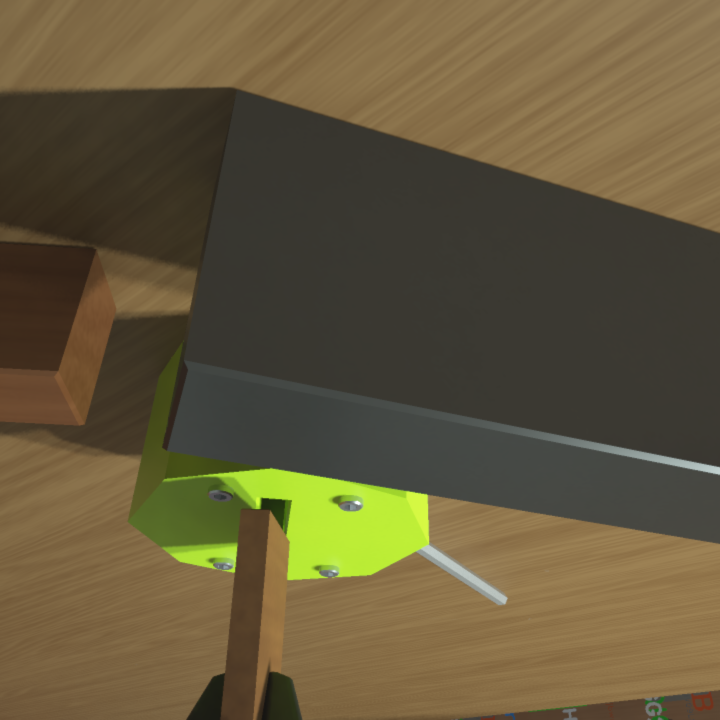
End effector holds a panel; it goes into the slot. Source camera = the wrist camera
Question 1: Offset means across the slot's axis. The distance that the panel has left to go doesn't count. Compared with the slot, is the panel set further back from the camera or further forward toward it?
Further forward
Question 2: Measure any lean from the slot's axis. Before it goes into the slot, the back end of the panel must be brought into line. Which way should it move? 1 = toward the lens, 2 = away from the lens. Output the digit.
1
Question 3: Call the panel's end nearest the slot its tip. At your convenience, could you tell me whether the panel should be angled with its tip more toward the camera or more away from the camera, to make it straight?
Away
